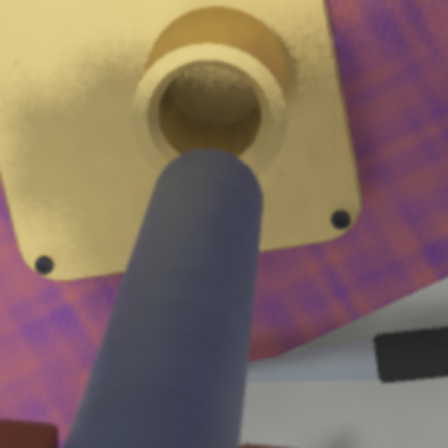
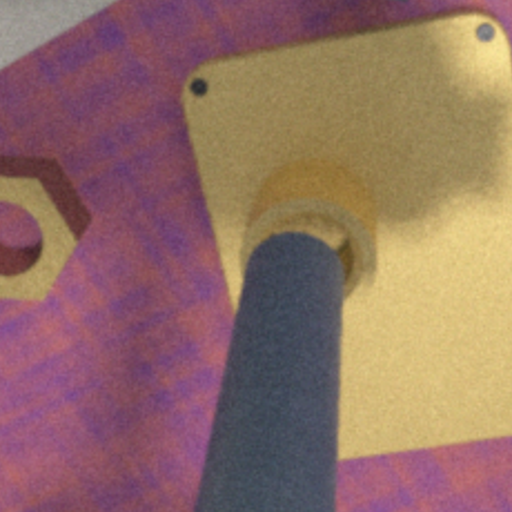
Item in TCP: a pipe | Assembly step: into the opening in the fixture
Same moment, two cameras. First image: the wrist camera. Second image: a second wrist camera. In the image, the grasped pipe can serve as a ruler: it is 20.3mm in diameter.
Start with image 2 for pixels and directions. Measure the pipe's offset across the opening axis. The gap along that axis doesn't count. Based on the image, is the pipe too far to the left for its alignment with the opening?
Yes
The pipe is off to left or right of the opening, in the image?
Left
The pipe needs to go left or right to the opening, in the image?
Right
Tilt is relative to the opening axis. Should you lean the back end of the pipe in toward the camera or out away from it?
toward
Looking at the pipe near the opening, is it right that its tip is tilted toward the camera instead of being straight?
Yes
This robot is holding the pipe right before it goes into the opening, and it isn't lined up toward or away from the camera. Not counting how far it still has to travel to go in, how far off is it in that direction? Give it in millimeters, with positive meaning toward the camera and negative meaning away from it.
+6.9 mm
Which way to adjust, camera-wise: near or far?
Far.
